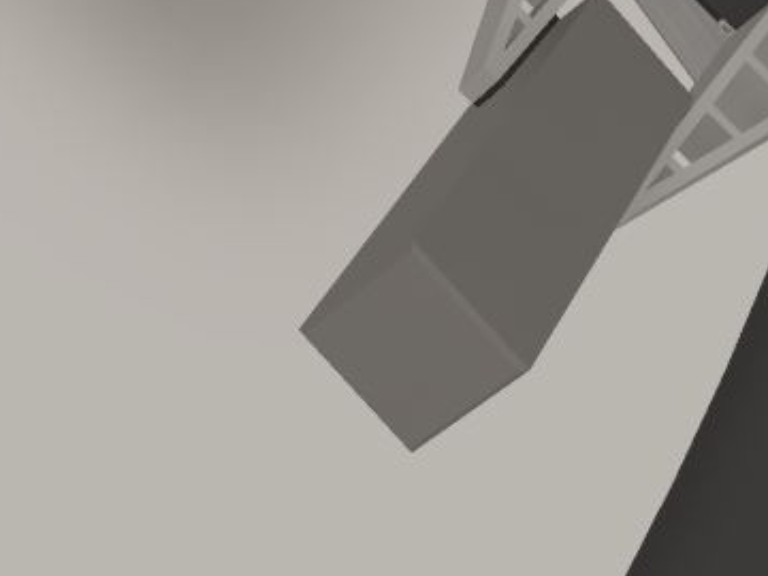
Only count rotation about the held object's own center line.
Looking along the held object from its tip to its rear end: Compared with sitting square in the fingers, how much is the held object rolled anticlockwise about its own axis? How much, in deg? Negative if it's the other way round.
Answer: -5

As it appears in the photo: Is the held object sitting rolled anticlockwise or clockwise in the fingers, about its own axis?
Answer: Clockwise

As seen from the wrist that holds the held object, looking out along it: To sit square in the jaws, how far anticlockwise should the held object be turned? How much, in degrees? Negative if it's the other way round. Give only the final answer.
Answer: -5
